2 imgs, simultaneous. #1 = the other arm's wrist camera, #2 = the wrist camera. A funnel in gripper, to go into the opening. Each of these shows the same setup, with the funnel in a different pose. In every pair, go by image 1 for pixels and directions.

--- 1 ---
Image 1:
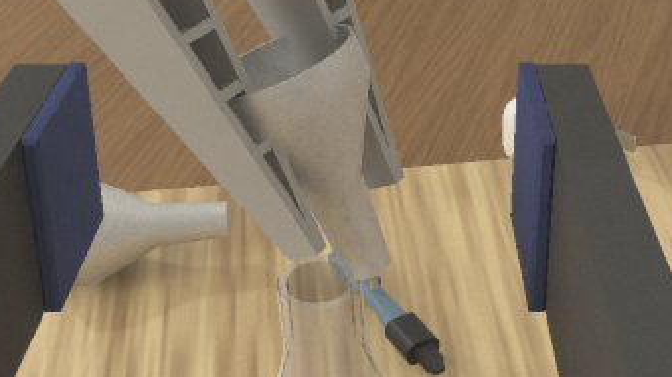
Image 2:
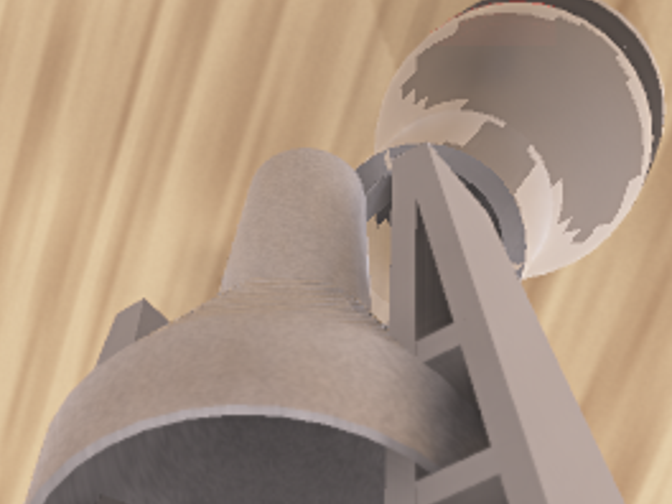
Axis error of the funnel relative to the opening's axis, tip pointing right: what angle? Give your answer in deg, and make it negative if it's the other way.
18

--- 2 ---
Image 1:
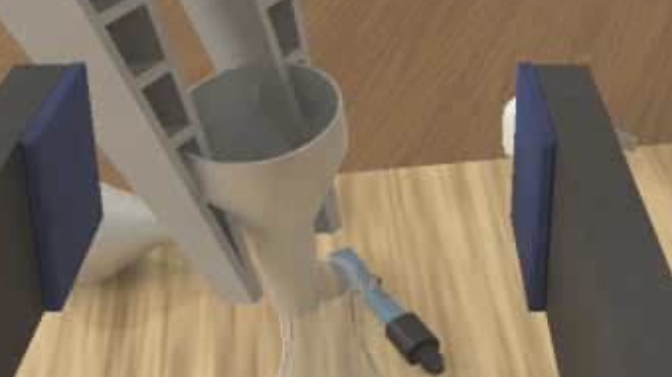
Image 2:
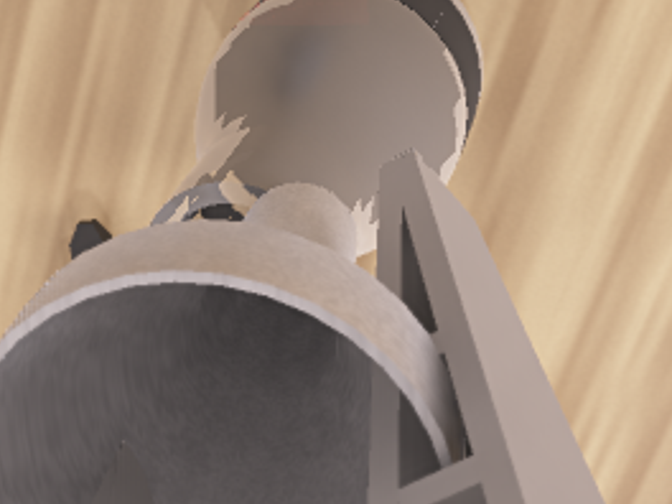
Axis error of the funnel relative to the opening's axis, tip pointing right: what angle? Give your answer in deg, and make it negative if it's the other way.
4
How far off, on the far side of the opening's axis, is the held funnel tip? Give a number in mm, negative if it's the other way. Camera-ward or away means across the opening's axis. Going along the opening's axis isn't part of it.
-6.9

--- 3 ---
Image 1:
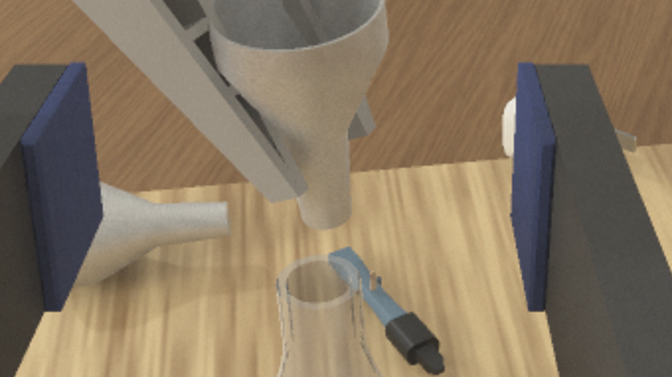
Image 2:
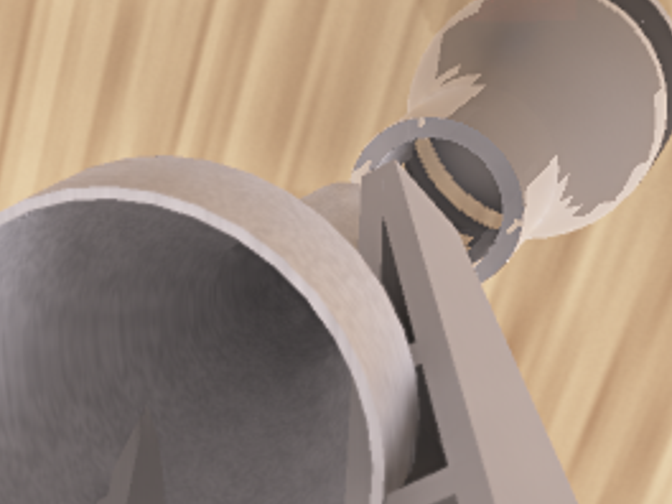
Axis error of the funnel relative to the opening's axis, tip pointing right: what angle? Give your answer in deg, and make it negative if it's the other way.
3
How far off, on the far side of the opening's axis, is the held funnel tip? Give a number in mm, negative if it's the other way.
-1.3

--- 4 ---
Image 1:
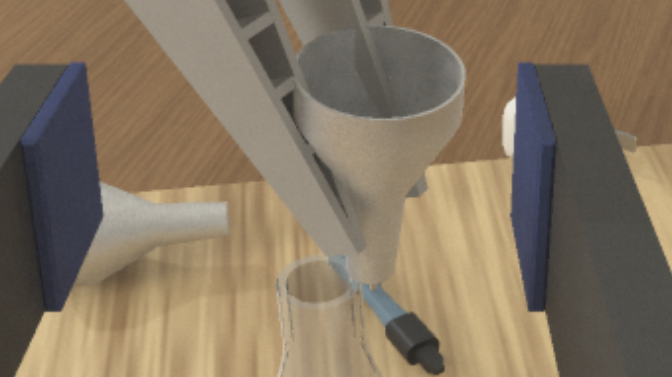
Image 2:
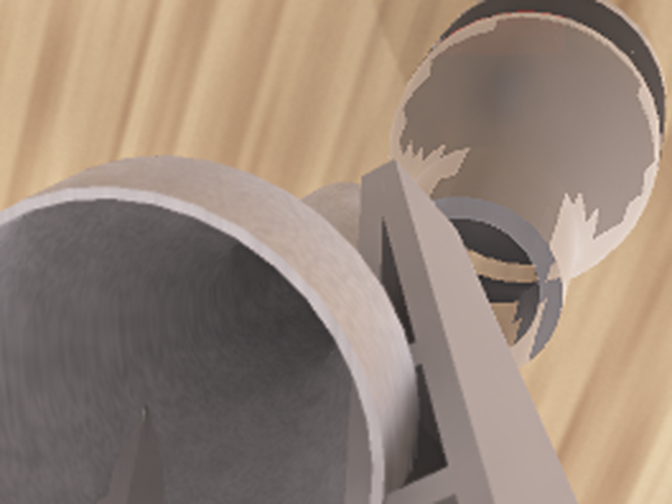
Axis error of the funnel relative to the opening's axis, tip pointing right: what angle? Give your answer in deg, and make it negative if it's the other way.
-4
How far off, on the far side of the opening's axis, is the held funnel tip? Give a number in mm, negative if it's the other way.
-3.0

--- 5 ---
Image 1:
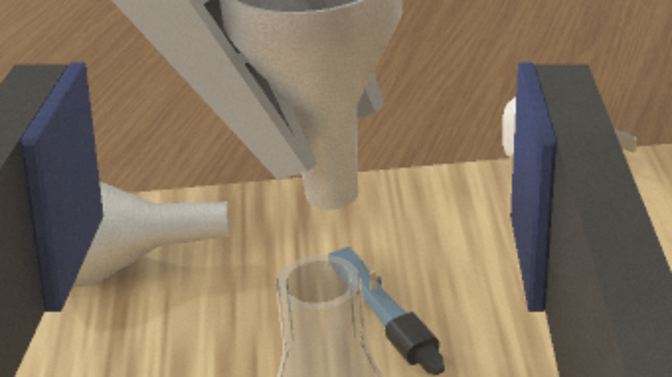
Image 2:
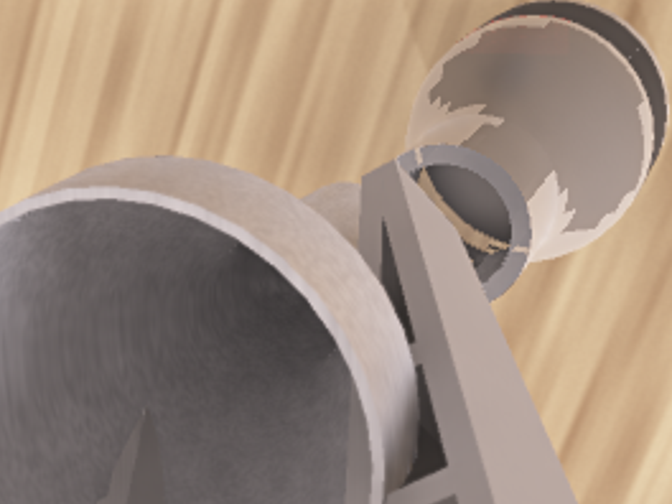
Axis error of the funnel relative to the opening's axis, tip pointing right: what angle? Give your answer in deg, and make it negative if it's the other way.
1
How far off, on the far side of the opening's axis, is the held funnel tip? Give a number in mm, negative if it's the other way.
-5.5
